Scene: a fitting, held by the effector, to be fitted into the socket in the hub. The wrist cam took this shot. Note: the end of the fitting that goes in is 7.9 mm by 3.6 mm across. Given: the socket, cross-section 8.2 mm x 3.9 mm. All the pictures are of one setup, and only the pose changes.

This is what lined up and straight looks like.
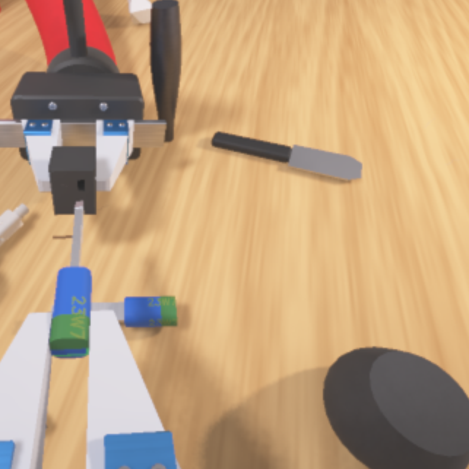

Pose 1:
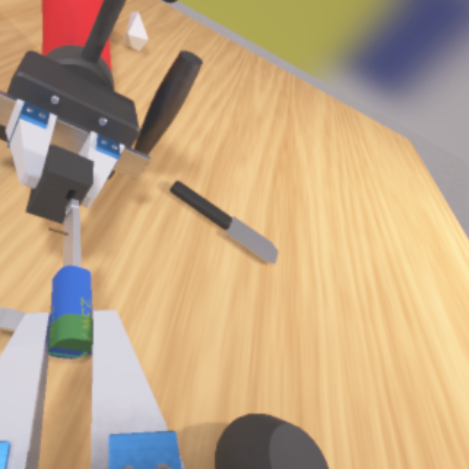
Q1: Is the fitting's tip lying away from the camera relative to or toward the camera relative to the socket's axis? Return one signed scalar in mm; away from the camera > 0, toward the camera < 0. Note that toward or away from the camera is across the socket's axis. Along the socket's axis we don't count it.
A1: -1.9

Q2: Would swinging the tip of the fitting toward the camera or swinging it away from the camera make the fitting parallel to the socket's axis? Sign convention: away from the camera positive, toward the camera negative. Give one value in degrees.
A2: 1.1

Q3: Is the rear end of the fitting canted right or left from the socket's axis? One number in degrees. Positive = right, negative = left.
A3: 3.7

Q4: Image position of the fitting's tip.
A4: (71, 204)

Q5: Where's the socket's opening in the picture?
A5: (70, 195)

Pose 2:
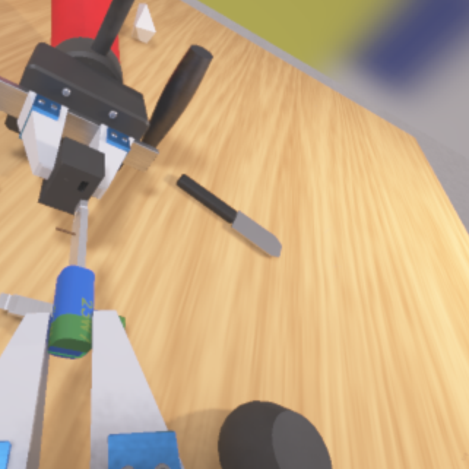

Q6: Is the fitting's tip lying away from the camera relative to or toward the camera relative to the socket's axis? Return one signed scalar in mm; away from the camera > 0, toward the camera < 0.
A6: 0.0

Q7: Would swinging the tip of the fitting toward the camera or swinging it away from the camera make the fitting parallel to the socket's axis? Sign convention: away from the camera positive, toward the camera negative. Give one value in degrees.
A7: -0.2

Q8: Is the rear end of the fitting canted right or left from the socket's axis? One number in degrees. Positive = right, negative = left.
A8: -0.1

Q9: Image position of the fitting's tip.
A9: (81, 204)

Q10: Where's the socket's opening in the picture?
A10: (82, 186)

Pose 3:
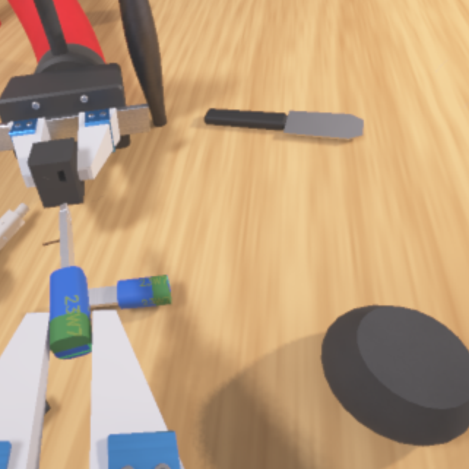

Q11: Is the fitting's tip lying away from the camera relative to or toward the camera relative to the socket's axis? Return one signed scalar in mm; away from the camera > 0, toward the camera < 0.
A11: 0.6

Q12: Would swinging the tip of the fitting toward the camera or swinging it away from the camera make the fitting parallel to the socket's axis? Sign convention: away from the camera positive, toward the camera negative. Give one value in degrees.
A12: -2.4

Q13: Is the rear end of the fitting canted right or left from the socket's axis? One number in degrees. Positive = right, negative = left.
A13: 6.3

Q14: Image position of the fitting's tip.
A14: (65, 209)

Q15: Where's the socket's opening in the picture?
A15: (61, 176)

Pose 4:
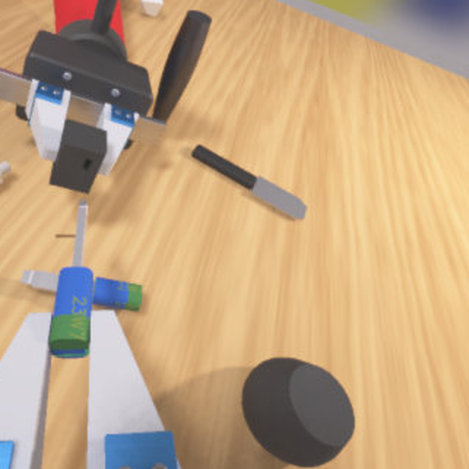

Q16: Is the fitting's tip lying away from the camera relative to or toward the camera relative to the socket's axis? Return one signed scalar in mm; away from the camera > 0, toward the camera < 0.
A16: 3.1

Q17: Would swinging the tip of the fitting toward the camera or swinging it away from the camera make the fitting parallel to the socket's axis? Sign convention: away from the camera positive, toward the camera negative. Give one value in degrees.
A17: -3.2

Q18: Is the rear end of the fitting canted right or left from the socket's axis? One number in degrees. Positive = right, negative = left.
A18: -0.7

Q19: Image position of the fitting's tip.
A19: (83, 205)

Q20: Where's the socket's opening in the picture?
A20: (87, 164)

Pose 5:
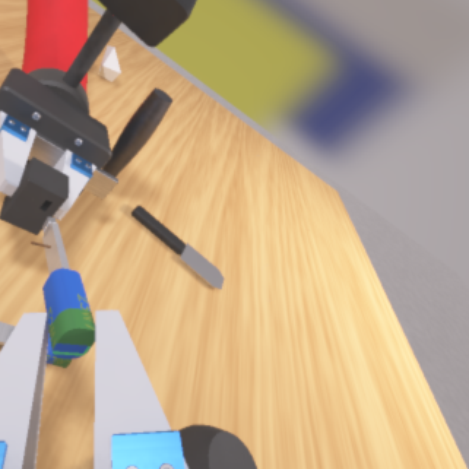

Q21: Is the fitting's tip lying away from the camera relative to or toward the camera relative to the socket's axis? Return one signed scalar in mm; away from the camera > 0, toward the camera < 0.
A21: -2.9

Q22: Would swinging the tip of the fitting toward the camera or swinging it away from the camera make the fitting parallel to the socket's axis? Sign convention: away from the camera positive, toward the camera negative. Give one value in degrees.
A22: -6.9

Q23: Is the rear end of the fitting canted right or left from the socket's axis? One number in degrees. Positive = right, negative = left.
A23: 10.9

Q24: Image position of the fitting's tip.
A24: (48, 222)

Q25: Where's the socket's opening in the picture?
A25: (45, 205)

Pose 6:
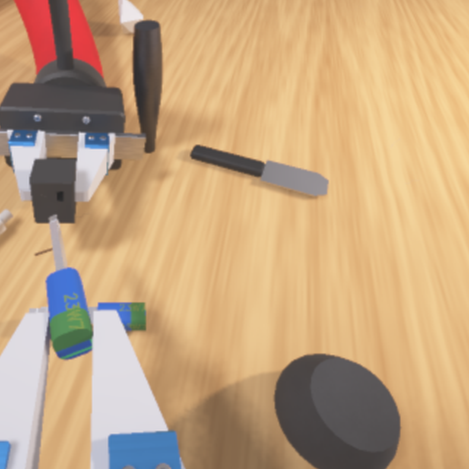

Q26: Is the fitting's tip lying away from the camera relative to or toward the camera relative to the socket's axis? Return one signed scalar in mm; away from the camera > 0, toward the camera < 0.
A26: -4.4

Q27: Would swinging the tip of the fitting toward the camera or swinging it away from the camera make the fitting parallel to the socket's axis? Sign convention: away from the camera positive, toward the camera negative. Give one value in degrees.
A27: -10.6

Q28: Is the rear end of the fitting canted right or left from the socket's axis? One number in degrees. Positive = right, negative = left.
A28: 10.3

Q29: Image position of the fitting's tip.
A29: (54, 221)

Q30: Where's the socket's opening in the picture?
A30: (60, 196)

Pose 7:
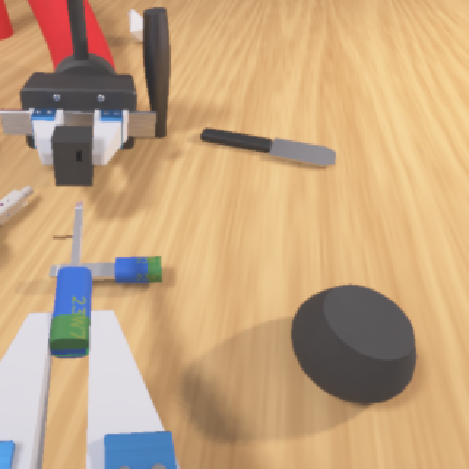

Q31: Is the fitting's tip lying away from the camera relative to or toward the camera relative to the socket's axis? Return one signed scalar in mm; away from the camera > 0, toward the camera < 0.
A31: 0.5

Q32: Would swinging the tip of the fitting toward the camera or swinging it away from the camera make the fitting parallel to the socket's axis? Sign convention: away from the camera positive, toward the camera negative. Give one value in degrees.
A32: 4.5

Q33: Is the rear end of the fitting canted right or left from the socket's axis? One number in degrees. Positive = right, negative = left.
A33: 1.9

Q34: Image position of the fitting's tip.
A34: (79, 206)

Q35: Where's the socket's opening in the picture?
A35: (78, 156)
